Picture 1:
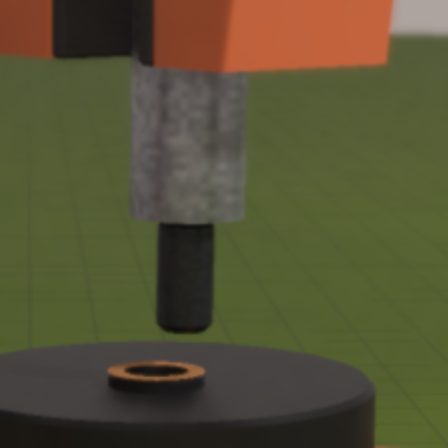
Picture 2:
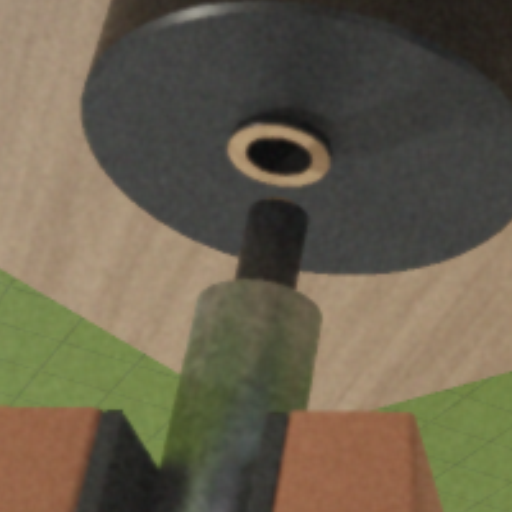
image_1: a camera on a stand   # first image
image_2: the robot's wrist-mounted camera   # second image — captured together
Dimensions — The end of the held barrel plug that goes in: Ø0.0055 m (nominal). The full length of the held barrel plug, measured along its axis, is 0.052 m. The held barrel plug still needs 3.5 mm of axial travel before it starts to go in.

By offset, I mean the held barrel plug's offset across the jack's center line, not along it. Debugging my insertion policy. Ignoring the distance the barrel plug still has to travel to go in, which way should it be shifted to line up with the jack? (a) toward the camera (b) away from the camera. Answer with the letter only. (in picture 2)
a
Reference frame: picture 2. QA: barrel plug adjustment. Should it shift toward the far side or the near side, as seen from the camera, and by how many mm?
Near side, 3.2 mm
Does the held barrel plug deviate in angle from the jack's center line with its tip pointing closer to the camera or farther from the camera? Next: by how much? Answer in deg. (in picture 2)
closer, 1°
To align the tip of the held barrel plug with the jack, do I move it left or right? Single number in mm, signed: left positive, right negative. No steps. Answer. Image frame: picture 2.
1.0
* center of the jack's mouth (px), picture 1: (156, 371)
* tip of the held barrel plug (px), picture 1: (184, 330)
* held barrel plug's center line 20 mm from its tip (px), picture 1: (188, 122)
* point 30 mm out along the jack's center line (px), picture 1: (159, 54)
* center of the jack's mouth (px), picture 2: (279, 156)
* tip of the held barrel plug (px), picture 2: (280, 208)
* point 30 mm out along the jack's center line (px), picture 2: (218, 456)
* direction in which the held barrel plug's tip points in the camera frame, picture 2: [0.03, -0.82, 0.58]
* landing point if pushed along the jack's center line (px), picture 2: (286, 177)
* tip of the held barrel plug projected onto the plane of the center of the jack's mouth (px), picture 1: (183, 367)
